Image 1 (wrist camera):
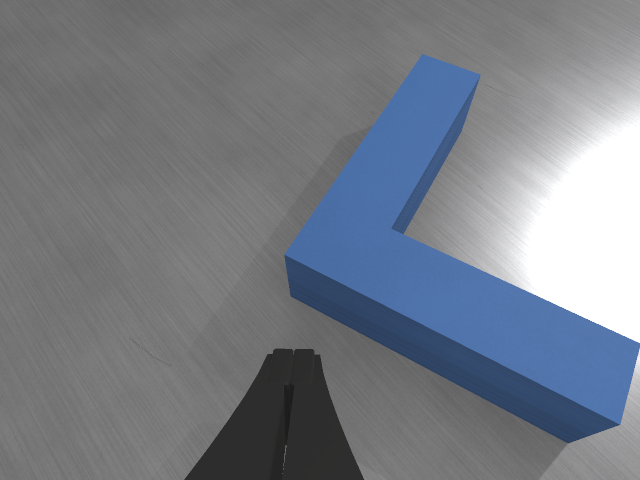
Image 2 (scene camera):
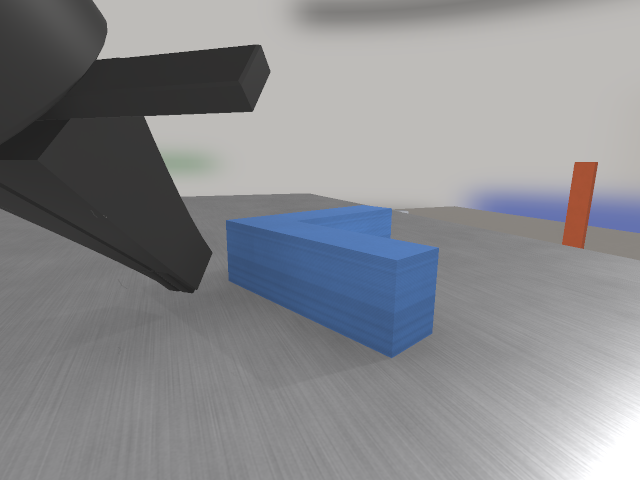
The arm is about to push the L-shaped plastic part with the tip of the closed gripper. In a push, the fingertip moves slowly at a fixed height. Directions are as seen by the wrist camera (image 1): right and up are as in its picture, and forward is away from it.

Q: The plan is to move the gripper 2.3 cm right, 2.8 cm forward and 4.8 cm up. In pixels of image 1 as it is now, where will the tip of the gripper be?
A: [361, 226]

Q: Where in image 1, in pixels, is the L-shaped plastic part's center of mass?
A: [422, 239]

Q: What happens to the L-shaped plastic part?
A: It slides, and turns clockwise by about 25° (seen from above).

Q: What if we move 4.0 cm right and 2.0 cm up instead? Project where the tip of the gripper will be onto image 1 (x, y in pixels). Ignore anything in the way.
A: [422, 311]
